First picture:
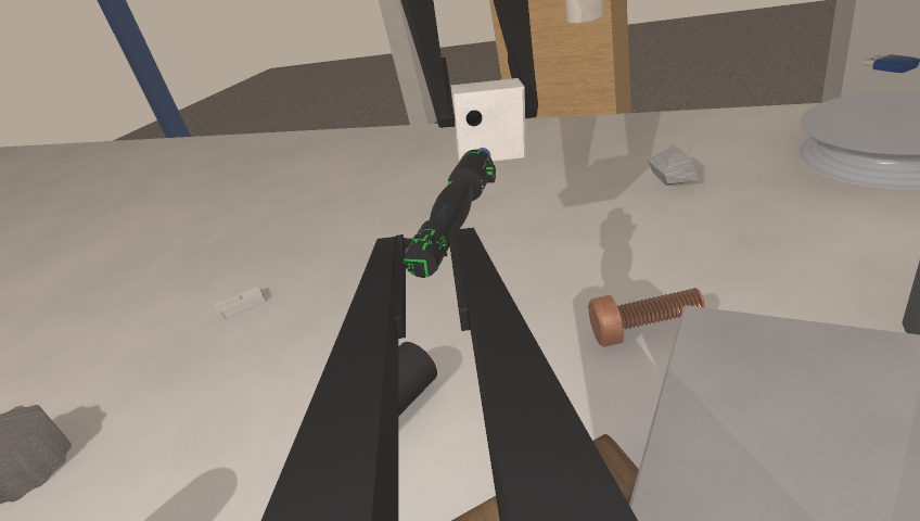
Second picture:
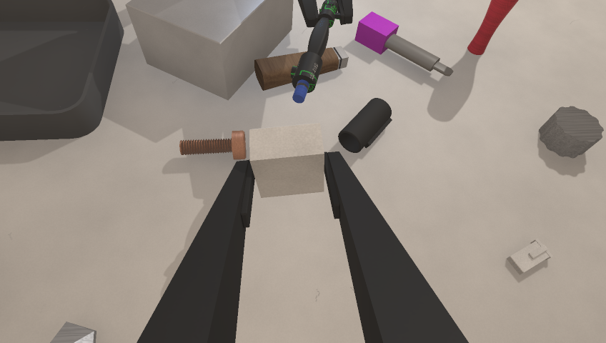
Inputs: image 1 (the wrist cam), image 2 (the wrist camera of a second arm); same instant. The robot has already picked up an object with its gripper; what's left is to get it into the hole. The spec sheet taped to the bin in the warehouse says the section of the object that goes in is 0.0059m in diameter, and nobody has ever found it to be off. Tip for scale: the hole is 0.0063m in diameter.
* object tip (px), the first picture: [483, 155]
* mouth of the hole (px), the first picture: [474, 118]
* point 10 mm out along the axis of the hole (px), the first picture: [476, 125]
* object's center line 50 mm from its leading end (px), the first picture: [446, 218]
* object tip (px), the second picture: [298, 99]
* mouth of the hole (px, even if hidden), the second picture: [302, 137]
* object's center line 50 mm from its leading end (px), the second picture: [321, 32]
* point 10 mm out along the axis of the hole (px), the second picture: [300, 119]
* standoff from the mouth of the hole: 27.3 mm
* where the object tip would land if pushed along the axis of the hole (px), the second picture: [303, 145]
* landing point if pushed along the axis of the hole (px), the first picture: [475, 131]

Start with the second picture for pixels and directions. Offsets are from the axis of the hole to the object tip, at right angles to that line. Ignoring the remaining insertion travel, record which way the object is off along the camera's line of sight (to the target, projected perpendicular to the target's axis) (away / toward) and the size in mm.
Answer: Away, 5.6 mm

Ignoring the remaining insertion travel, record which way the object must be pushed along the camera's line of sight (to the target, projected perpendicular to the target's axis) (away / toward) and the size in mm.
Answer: Toward, 5.6 mm

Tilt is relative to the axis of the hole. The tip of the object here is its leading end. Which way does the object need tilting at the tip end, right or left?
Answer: Right

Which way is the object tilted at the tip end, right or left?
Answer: Left

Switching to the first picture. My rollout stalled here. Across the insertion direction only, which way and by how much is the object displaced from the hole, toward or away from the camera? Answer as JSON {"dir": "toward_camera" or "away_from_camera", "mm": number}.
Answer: {"dir": "away_from_camera", "mm": 5.4}

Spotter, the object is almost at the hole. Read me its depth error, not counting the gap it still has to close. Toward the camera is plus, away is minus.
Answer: -5.4 mm
